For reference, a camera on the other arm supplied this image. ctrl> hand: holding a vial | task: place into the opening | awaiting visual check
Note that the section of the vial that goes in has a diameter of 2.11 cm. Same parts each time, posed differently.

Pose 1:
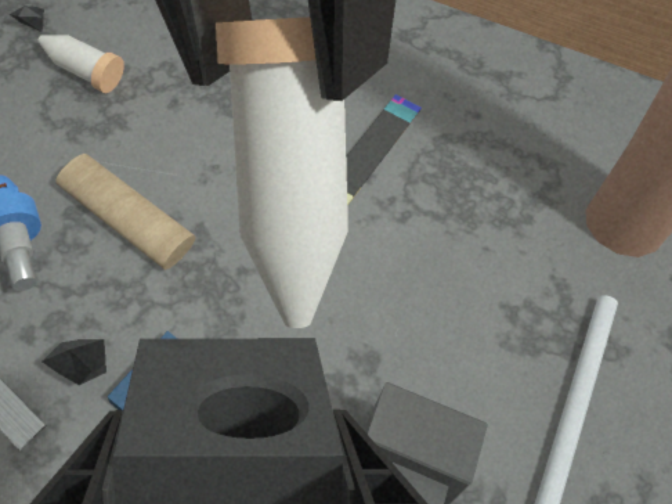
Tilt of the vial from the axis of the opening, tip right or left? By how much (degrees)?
3.5° right
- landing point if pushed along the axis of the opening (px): [295, 424]
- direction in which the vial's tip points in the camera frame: [0.06, 0.97, 0.22]

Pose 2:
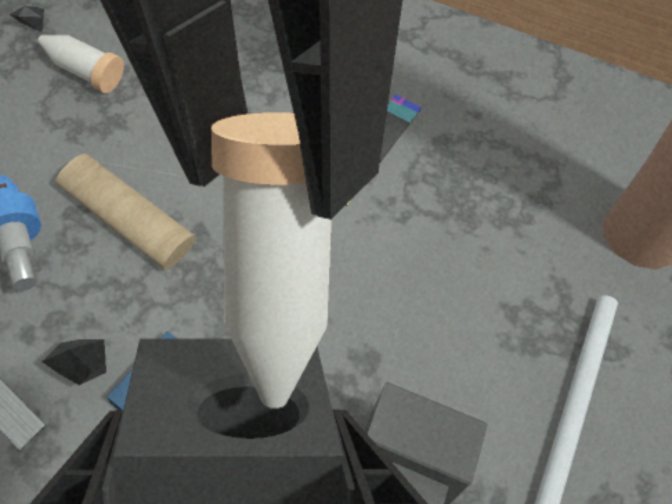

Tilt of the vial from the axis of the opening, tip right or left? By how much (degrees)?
0.1° left
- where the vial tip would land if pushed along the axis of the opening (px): [273, 413]
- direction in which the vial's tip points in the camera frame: [0.01, 0.95, 0.33]

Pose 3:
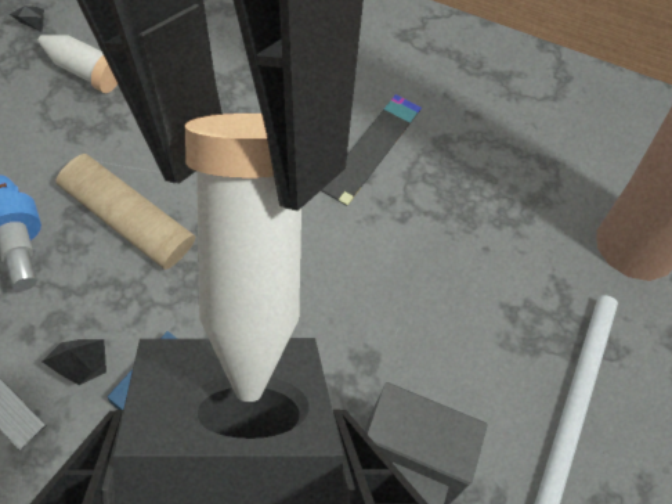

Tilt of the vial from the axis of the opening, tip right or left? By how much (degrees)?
0.0°
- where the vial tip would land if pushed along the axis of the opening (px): [248, 404]
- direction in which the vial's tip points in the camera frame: [0.01, 0.96, 0.29]

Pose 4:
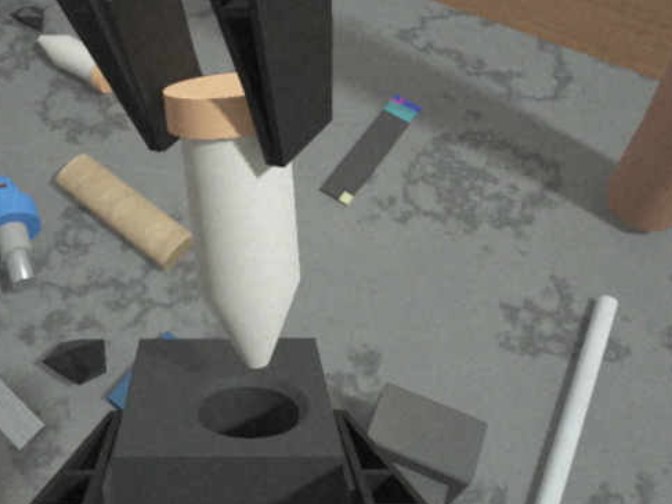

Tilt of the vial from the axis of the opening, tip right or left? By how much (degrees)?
5.3° right
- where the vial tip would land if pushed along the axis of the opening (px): [256, 407]
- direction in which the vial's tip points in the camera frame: [0.10, 0.94, 0.32]

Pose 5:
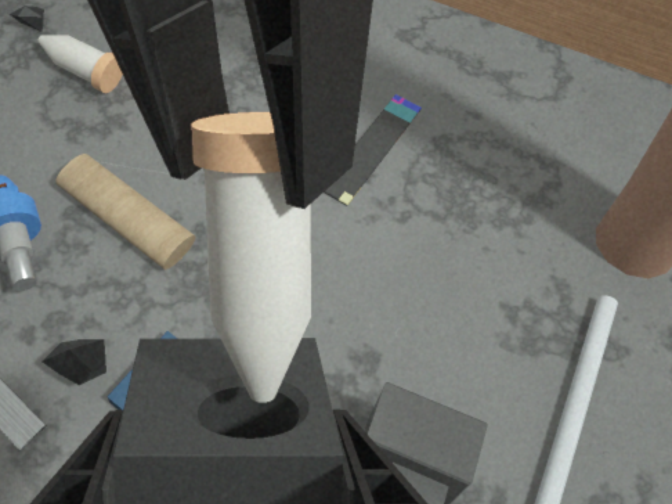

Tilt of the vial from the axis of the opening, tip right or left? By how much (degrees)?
1.8° right
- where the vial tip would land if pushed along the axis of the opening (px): [262, 407]
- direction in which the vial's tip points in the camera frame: [0.04, 0.96, 0.26]

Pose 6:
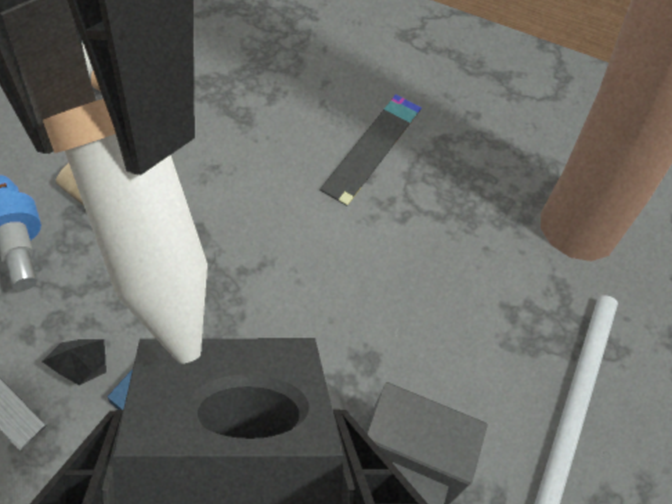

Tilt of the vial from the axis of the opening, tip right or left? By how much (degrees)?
17.8° right
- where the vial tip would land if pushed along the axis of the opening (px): [190, 390]
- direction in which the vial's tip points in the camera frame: [0.31, 0.94, 0.14]

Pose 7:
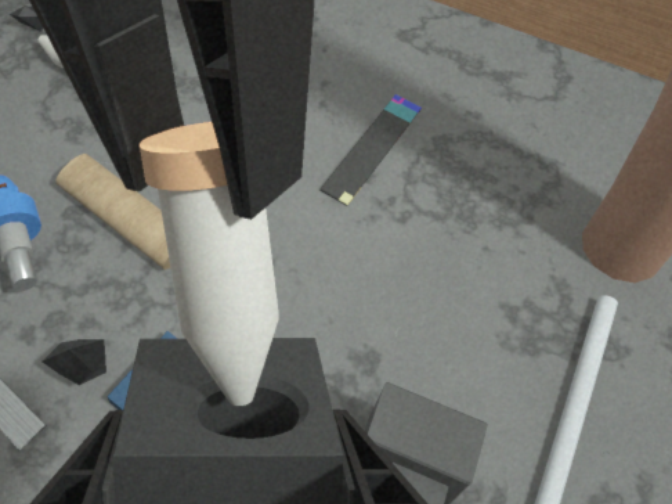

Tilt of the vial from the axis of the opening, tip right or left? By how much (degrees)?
7.3° right
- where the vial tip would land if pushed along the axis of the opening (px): [241, 401]
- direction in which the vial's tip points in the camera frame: [0.13, 0.95, 0.29]

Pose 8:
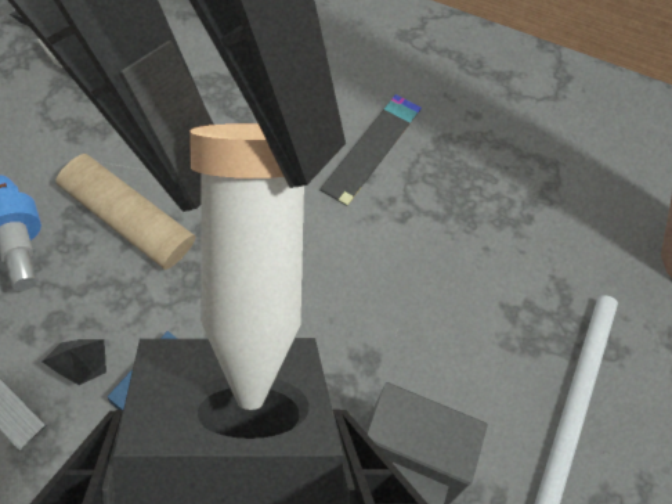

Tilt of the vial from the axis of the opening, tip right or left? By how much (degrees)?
0.3° left
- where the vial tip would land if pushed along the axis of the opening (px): [250, 405]
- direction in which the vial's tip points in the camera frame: [0.00, 0.98, 0.22]
